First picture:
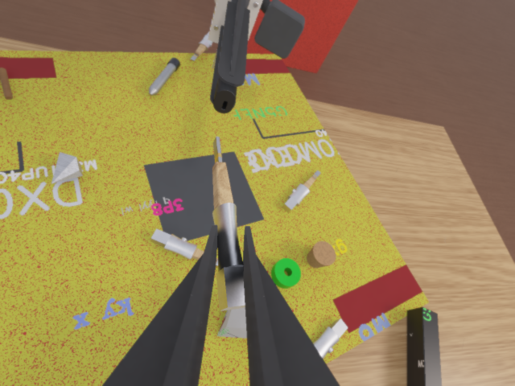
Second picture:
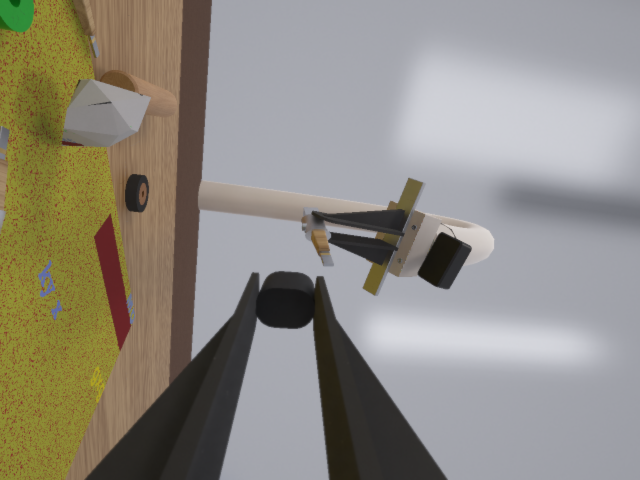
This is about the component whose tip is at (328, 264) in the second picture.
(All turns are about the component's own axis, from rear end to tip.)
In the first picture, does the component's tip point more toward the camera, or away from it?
away
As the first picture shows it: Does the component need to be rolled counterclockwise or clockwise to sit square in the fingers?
counterclockwise
